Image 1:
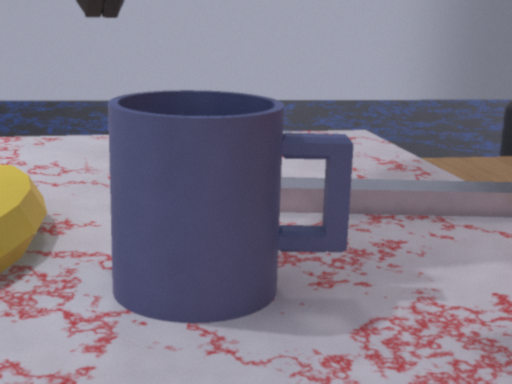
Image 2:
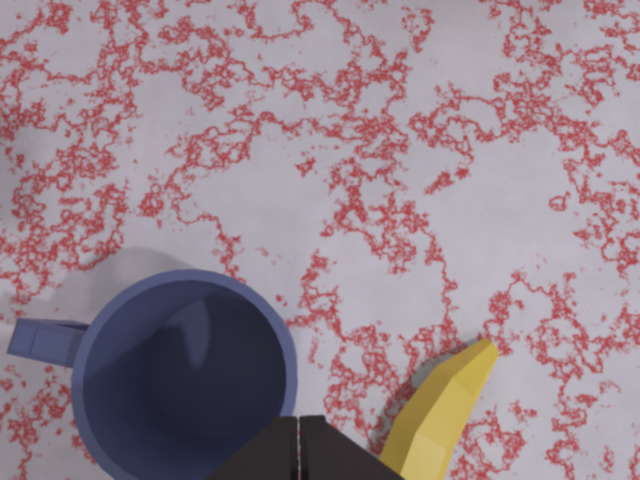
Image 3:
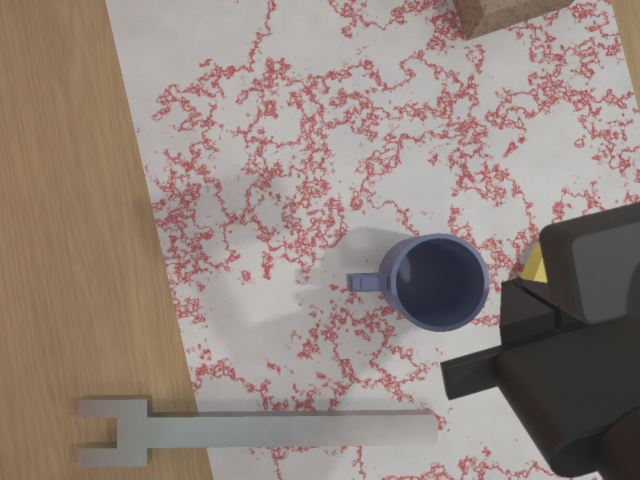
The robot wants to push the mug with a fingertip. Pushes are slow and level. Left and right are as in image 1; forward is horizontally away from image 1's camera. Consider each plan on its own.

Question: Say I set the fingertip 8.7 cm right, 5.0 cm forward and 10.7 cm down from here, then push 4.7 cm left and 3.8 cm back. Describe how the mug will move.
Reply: It slides, and turns counterclockwise by about 35° (seen from above).

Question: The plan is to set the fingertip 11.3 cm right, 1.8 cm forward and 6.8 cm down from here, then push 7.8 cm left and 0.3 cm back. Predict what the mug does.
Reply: It slides, and turns counterclockwise by about 40° (seen from above).

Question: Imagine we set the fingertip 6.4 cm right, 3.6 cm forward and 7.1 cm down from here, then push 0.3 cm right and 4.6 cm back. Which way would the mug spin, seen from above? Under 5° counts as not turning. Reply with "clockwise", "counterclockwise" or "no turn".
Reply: clockwise

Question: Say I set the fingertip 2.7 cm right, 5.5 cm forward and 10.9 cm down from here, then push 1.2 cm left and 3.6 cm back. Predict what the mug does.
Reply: It slides, and turns counterclockwise by about 20° (seen from above).

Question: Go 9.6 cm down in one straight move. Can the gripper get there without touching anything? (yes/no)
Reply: no

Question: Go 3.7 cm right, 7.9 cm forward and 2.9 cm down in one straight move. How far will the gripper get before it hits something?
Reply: All the way
